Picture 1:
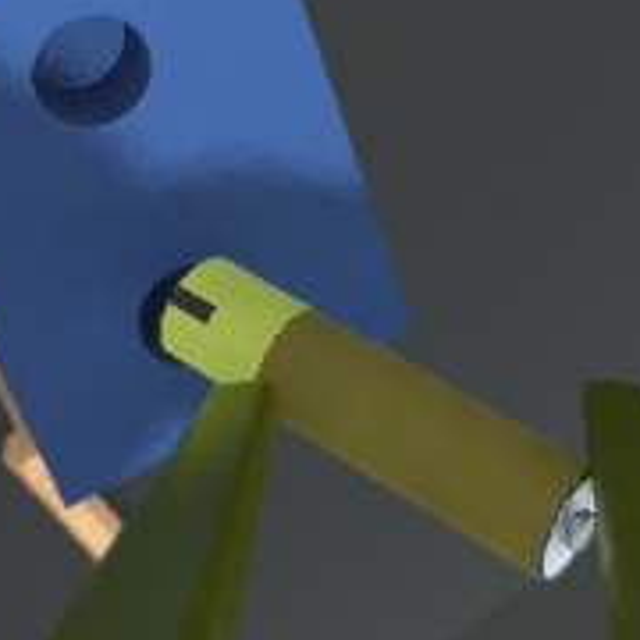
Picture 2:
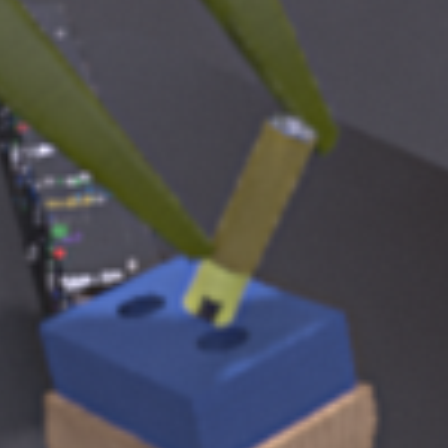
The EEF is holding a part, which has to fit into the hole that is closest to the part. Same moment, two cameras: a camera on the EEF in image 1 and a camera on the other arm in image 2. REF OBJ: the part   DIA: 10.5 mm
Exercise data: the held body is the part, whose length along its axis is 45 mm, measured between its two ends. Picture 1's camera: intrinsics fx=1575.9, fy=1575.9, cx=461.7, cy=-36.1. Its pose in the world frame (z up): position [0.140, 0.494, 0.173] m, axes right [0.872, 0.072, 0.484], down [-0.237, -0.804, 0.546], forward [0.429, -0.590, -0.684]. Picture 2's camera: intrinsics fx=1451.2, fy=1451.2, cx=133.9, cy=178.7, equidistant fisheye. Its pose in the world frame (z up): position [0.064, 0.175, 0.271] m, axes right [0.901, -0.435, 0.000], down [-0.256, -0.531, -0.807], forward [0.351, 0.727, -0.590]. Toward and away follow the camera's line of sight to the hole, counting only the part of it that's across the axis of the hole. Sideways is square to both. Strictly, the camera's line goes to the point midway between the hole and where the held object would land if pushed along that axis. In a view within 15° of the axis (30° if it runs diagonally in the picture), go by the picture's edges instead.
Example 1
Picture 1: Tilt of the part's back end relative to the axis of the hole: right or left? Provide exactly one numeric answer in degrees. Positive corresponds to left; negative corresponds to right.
-23
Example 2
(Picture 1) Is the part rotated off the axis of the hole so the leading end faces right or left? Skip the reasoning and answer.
left
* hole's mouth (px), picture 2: (222,339)
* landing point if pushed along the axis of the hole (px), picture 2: (211,333)
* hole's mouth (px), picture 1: (192,315)
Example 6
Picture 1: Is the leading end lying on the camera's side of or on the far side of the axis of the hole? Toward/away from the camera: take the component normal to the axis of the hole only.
camera's side
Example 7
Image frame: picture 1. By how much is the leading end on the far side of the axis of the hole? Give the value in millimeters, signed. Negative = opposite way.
-4.1
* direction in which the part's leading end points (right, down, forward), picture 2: [-0.37, 0.87, 0.33]
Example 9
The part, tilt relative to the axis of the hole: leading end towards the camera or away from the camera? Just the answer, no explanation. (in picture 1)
towards
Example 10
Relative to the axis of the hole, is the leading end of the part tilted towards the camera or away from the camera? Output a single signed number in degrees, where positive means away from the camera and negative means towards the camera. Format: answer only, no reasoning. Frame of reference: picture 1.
-25
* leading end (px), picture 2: (206,311)
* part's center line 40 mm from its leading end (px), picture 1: (534,503)
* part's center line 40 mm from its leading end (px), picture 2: (285,143)
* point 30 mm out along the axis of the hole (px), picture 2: (195,207)
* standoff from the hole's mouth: 5.2 mm
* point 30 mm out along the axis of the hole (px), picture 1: (286,471)
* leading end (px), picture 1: (195,304)
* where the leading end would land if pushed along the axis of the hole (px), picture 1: (181,281)
